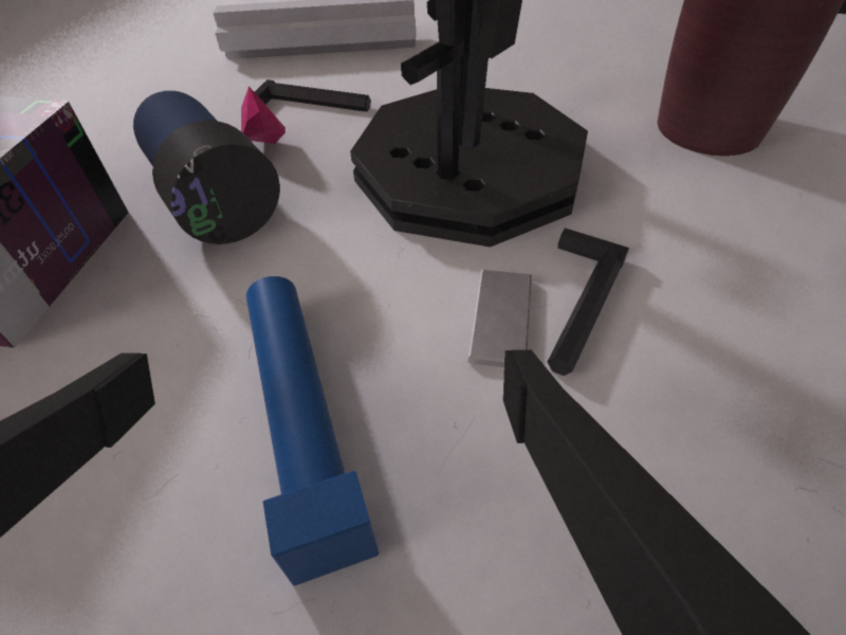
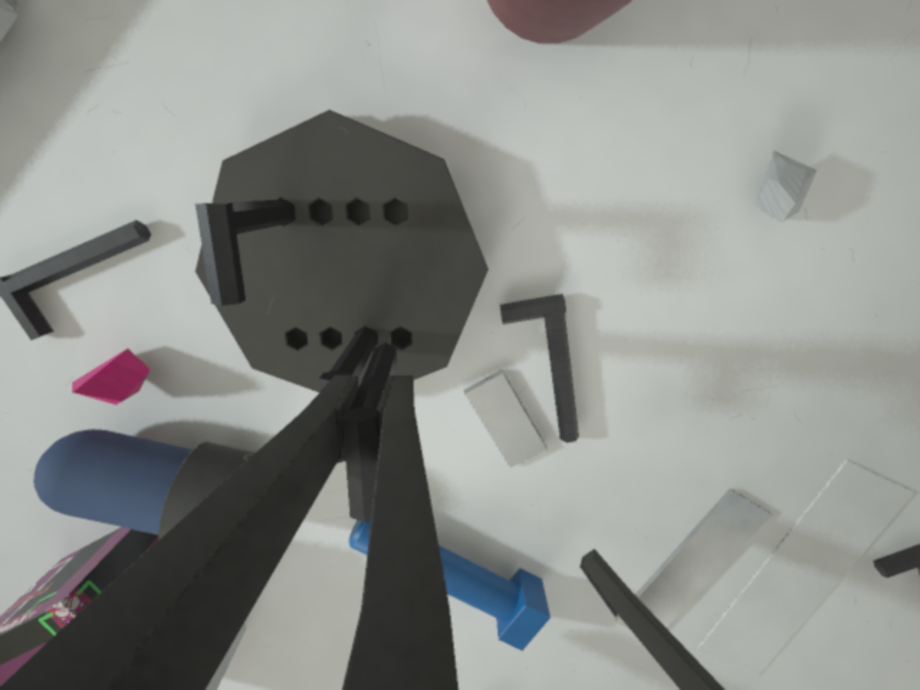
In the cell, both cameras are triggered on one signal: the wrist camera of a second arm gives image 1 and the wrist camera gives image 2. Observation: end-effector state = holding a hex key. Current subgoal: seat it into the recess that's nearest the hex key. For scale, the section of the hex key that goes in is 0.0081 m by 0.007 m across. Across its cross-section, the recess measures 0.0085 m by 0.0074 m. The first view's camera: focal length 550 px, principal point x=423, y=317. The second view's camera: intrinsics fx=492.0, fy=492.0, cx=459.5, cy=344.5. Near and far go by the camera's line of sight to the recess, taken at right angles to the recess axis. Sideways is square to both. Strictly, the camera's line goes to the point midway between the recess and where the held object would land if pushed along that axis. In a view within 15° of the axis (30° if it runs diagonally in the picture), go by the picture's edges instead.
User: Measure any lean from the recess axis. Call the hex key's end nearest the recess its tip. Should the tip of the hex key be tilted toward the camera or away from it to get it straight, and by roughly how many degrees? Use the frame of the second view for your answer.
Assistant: Toward the camera, 2°
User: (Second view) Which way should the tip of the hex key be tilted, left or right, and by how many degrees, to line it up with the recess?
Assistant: Right, 2 degrees
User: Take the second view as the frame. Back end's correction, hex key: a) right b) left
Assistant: b
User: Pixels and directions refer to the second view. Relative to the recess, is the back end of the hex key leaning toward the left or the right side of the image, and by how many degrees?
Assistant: Toward the right side, 2 degrees
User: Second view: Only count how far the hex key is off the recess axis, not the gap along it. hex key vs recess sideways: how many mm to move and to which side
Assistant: 2.7 mm, right
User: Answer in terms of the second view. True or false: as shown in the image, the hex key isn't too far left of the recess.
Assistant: False
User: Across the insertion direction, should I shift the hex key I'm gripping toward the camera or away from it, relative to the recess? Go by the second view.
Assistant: I should shift it toward the camera.
